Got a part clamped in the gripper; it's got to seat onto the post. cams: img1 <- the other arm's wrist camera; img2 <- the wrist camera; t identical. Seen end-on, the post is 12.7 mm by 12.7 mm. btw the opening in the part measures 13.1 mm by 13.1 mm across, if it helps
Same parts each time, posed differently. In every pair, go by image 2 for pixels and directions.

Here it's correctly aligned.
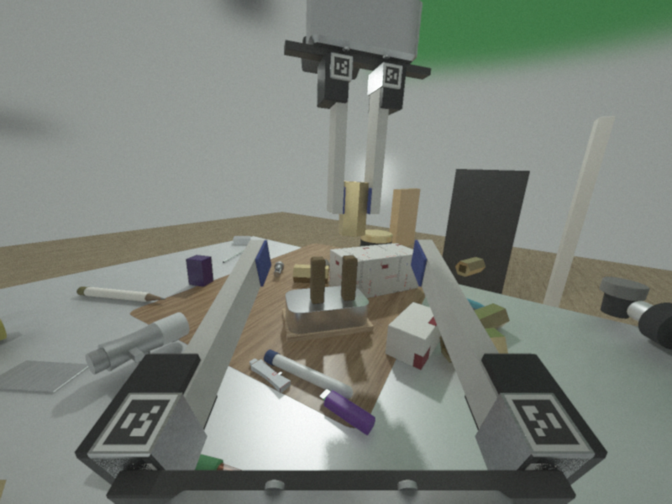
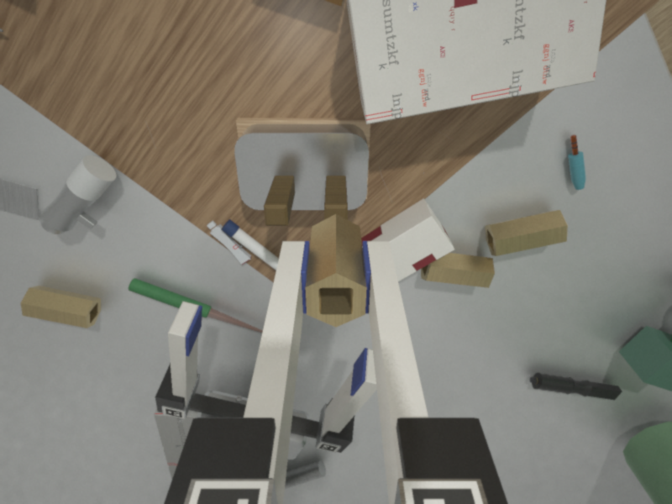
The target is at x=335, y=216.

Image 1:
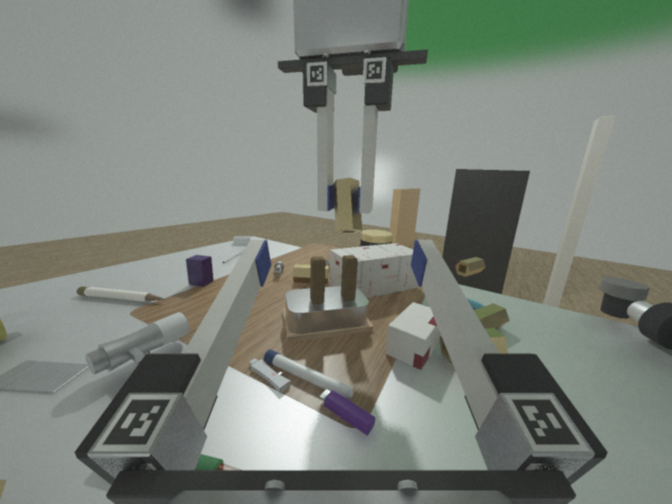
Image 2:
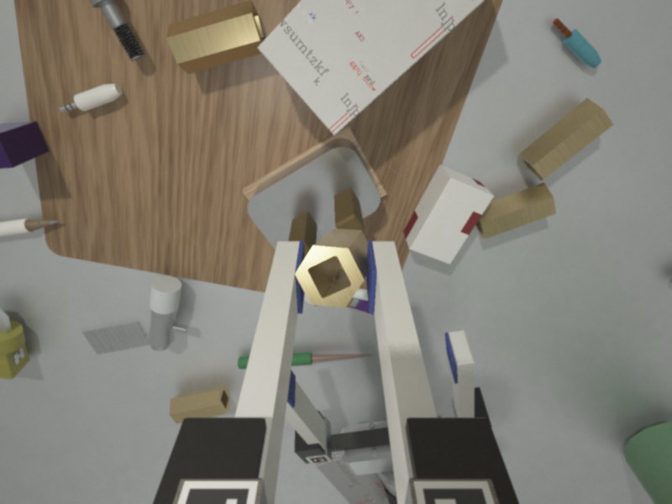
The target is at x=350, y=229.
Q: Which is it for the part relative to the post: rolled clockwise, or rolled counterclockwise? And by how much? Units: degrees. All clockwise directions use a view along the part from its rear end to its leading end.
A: Clockwise, 2 degrees
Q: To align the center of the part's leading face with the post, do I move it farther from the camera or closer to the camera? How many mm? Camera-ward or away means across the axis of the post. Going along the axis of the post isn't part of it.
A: 0.0 mm
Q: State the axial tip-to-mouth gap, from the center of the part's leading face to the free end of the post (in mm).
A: 25.3 mm

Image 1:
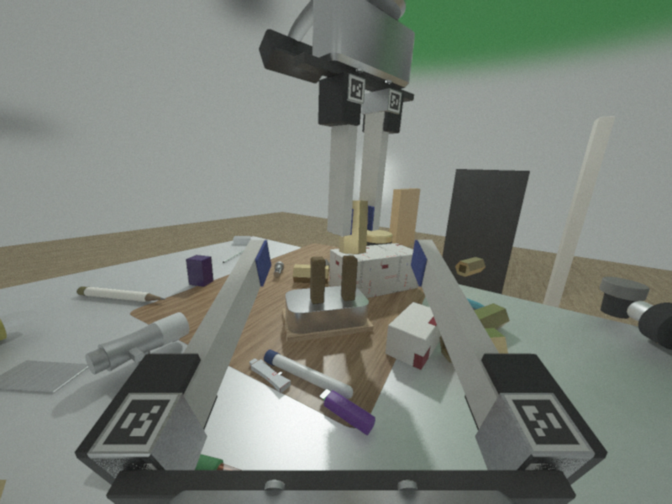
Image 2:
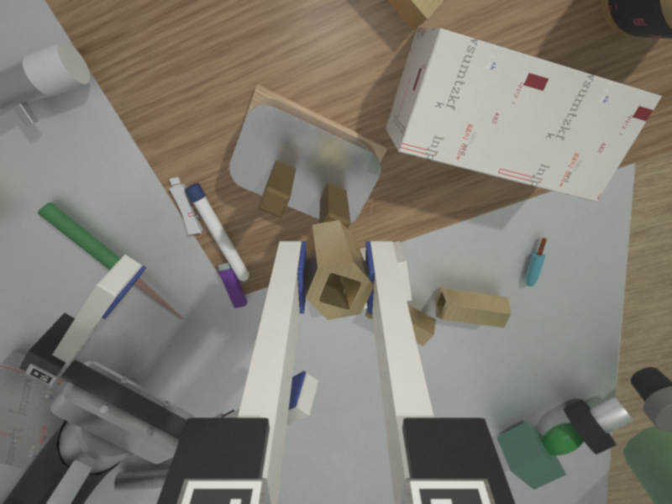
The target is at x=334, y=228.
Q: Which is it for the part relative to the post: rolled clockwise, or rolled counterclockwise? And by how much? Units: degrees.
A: Counterclockwise, 3 degrees
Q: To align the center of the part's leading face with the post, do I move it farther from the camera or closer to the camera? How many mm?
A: Closer, 5.2 mm
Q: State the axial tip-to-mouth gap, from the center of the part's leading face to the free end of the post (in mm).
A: 6.2 mm

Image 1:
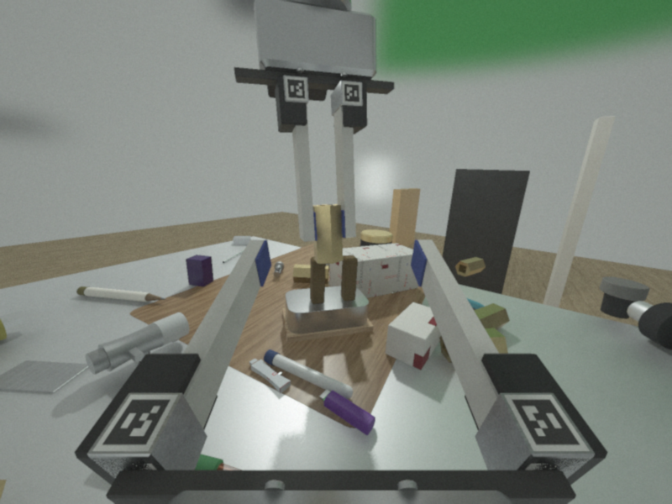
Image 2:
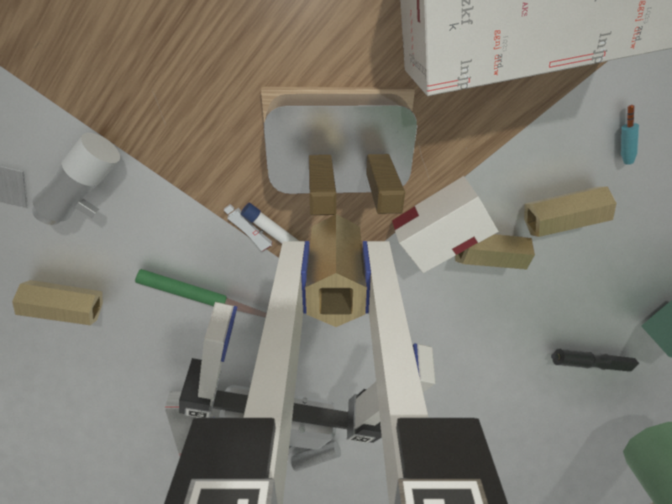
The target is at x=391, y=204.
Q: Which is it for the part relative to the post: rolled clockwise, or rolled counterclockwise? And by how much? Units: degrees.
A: Counterclockwise, 1 degree
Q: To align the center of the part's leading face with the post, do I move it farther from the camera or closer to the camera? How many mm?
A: Closer, 10.1 mm
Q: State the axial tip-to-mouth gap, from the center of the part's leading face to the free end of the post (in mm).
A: 3.1 mm
